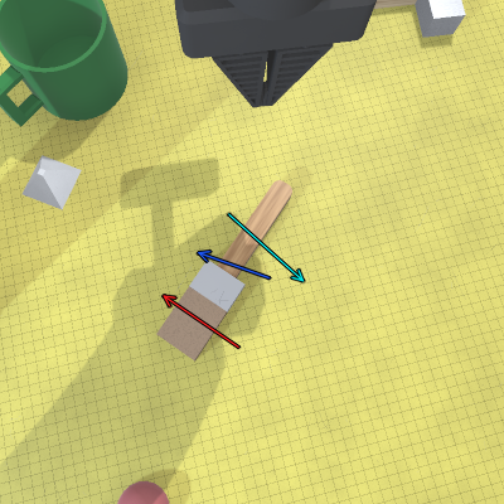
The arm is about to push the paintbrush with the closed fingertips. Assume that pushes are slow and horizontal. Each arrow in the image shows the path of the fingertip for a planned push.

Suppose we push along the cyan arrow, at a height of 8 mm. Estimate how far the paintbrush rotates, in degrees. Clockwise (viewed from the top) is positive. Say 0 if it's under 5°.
46
